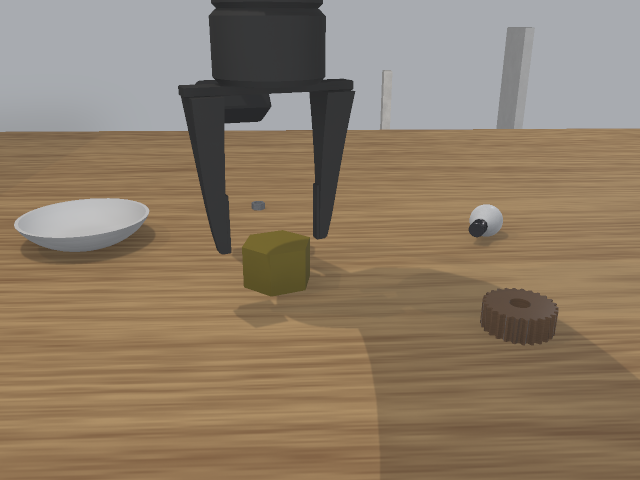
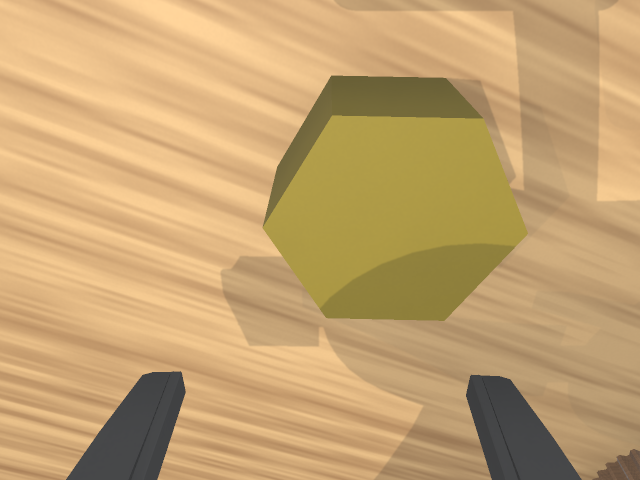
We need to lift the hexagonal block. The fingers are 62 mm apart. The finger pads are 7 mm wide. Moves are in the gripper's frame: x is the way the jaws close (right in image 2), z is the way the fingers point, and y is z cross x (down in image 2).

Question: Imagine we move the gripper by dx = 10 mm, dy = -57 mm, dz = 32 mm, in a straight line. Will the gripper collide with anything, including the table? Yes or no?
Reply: Yes

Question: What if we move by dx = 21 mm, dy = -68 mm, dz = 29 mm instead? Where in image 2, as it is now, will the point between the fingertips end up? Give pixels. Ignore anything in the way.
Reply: (436, 25)

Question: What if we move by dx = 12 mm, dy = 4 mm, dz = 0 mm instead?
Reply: (380, 394)

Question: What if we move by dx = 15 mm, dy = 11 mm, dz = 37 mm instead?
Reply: (378, 312)

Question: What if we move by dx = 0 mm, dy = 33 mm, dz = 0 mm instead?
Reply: (324, 473)
